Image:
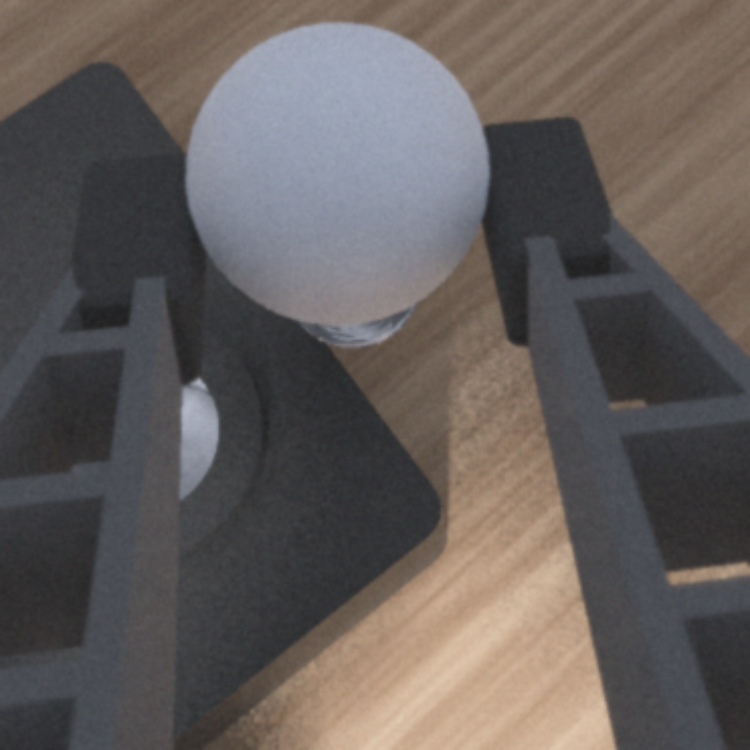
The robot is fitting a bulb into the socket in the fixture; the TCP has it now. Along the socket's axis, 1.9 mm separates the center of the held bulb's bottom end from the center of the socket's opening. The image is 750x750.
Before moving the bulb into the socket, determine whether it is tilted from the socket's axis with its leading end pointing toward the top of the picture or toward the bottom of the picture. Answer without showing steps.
Down
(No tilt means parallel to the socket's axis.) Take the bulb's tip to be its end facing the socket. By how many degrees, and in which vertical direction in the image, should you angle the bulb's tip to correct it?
2° up
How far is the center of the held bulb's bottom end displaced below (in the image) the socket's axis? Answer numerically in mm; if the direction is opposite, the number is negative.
-12.6
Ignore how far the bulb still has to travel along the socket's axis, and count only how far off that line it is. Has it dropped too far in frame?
No
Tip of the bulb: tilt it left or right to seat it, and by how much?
Right by 3°
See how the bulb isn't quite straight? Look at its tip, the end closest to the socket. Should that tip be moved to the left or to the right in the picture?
Right
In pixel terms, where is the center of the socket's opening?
[140, 434]
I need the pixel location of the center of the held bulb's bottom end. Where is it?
[352, 285]
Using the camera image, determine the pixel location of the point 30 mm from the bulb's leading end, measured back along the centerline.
[335, 147]
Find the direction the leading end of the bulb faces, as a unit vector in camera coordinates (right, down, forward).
[-0.03, 0.43, 0.90]
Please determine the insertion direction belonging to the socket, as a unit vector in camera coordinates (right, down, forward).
[0.02, 0.40, 0.92]
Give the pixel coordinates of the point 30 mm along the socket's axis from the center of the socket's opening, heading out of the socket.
[38, 352]
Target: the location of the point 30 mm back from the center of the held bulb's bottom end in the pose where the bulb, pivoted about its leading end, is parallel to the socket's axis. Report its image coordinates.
[314, 163]
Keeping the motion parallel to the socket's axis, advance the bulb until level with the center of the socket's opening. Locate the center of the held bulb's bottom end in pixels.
[354, 291]
